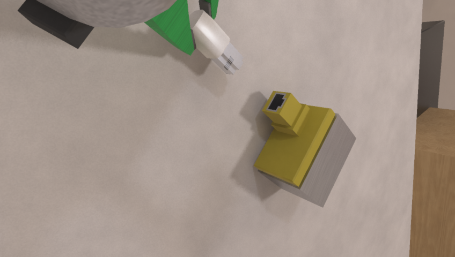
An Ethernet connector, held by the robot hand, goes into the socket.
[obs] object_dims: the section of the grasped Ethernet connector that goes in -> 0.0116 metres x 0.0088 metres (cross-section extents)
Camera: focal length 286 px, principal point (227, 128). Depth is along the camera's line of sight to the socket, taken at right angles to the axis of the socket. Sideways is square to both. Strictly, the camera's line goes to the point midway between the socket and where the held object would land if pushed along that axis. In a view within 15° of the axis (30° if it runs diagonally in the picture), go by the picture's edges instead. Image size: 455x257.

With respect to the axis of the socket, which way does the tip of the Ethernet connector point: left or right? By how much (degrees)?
Left, 0.3 degrees

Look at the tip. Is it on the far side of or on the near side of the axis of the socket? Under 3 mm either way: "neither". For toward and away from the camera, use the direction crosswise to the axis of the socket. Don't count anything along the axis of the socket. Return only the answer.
neither

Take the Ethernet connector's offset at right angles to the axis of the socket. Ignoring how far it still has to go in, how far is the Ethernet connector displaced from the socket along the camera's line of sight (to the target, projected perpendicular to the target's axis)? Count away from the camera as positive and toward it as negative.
-1.7 mm

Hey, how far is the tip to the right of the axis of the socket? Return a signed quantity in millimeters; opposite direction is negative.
-3.1
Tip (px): (235, 65)
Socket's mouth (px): (276, 102)
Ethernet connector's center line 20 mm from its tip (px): (212, 42)
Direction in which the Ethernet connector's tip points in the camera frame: [0.60, 0.48, 0.64]
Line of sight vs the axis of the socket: 49.0 degrees
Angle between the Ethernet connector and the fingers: 43.3 degrees
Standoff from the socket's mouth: 42.2 mm
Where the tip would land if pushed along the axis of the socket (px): (273, 106)
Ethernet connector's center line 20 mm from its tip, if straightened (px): (211, 41)
